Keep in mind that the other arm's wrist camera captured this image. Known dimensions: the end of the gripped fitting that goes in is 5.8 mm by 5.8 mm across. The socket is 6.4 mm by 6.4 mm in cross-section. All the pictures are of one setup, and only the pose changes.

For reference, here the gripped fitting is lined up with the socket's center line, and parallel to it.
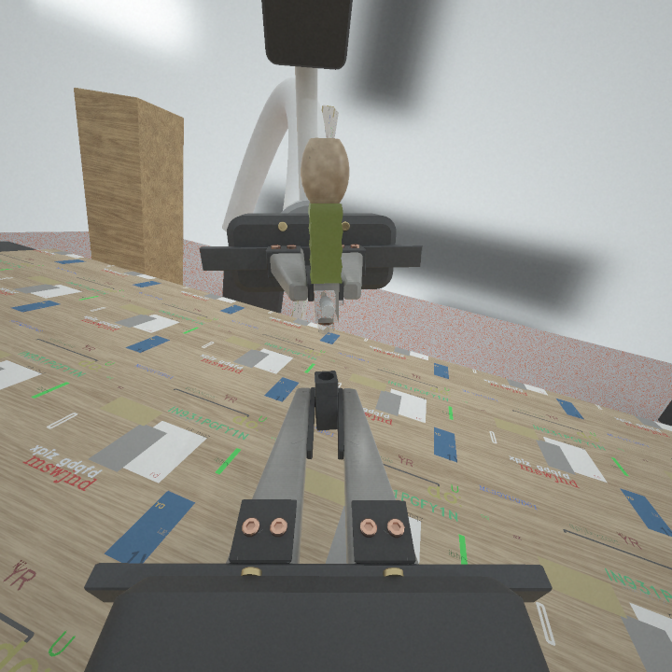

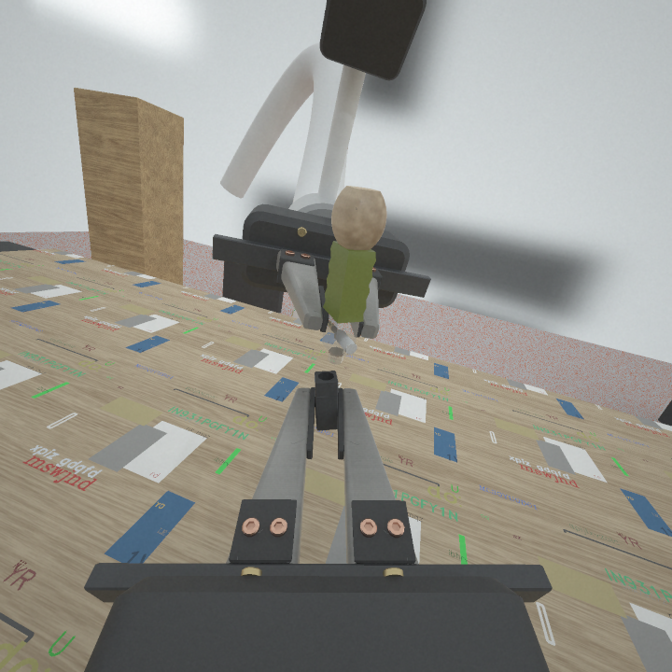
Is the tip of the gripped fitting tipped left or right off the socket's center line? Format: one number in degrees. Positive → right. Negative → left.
-8
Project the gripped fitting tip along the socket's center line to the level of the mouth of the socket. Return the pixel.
(335, 377)

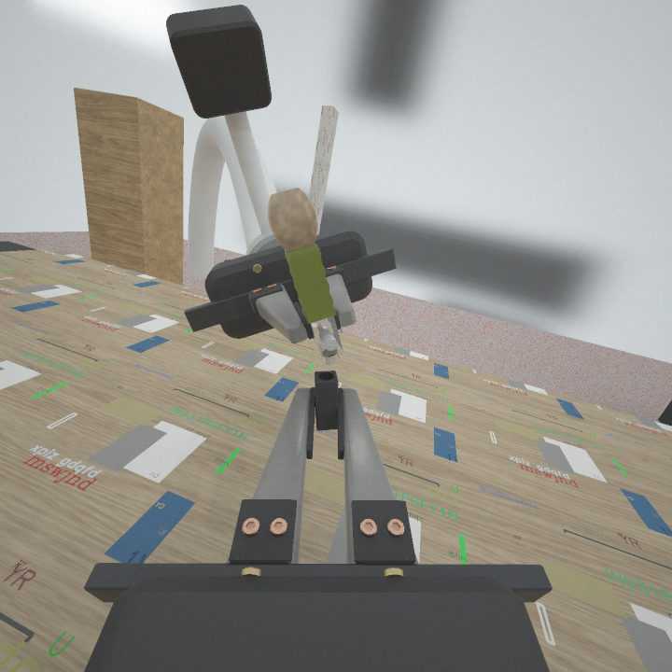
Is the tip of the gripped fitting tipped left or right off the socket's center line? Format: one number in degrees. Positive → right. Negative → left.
+14
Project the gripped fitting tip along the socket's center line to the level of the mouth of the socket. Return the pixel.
(332, 378)

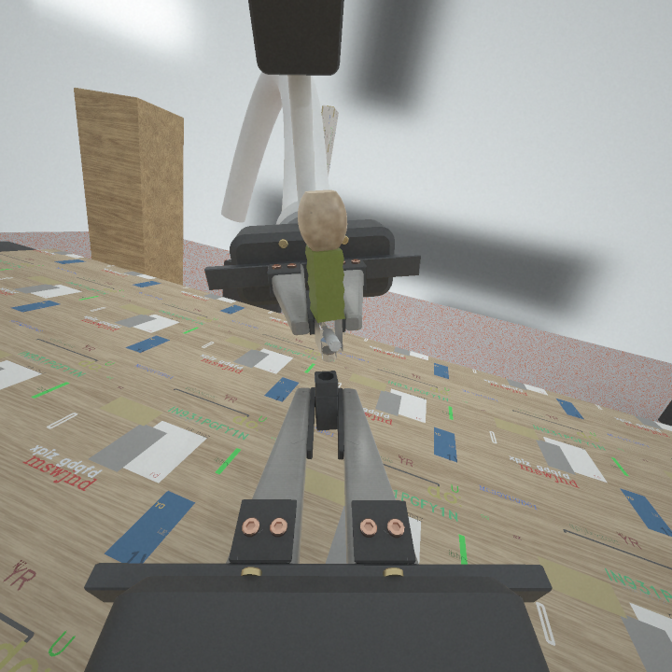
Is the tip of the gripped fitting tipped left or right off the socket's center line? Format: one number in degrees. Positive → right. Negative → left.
+2
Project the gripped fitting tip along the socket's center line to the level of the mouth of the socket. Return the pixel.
(329, 371)

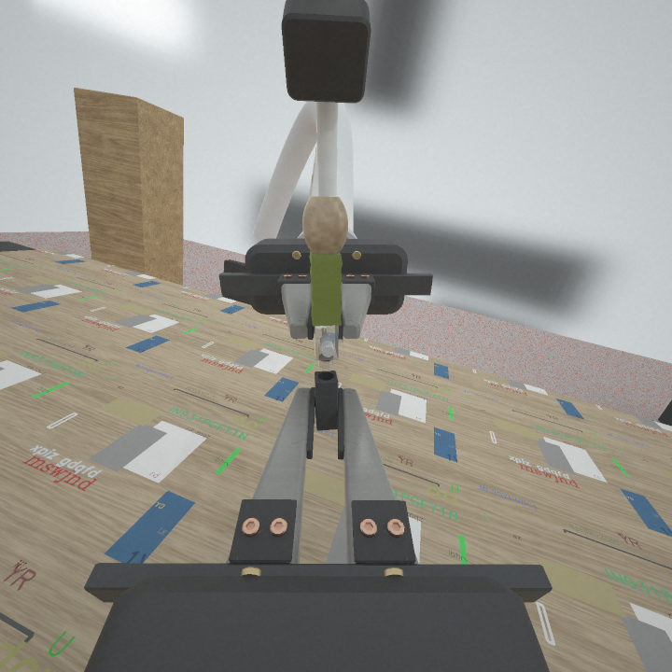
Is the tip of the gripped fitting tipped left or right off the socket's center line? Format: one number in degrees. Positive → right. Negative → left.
0
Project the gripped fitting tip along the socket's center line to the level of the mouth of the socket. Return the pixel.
(326, 376)

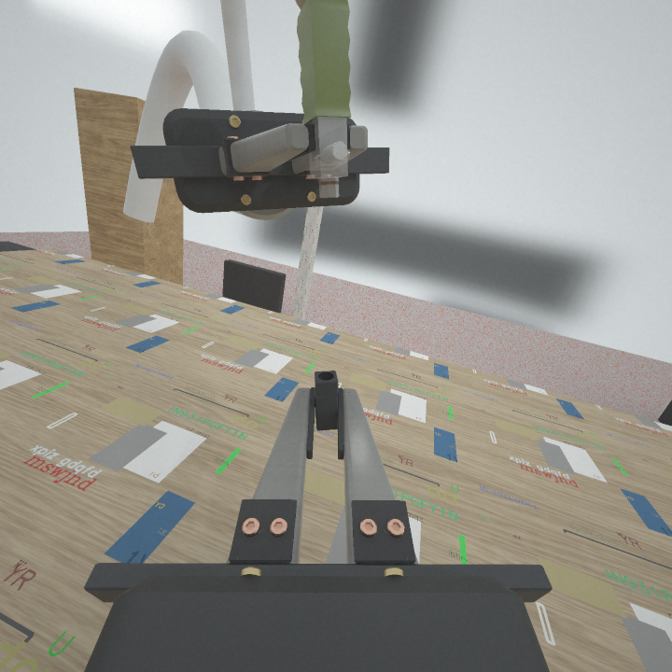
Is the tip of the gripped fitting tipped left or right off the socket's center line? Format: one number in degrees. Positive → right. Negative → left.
+3
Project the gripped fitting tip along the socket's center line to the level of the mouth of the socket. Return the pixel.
(329, 376)

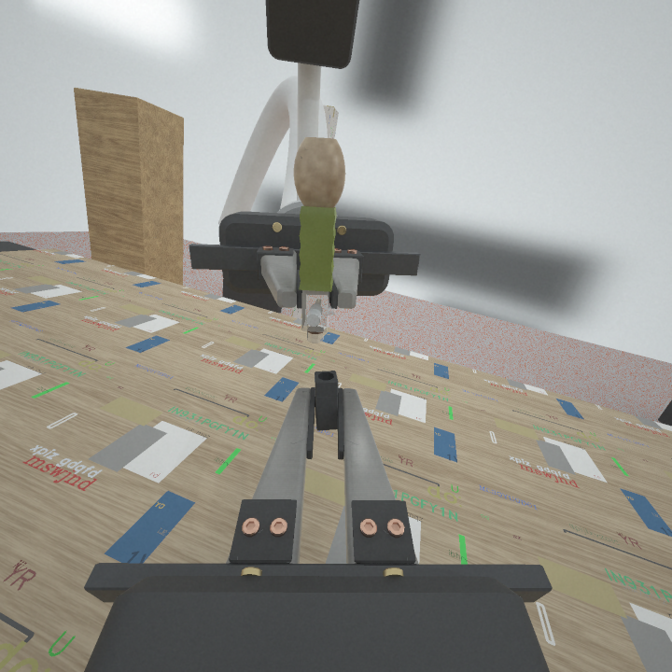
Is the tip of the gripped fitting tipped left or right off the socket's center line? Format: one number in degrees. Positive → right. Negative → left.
-3
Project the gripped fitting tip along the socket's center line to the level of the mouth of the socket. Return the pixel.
(316, 384)

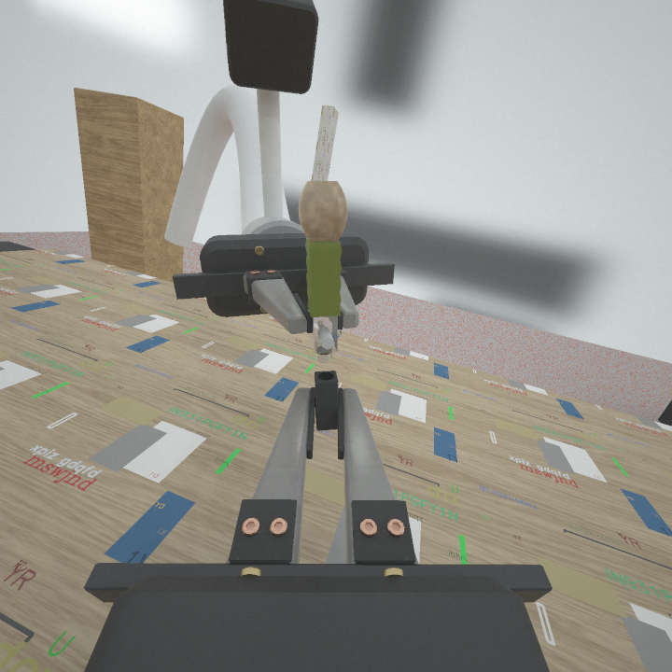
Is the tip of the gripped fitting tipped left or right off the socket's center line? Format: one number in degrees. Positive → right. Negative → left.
0
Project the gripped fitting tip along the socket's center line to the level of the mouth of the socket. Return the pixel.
(324, 379)
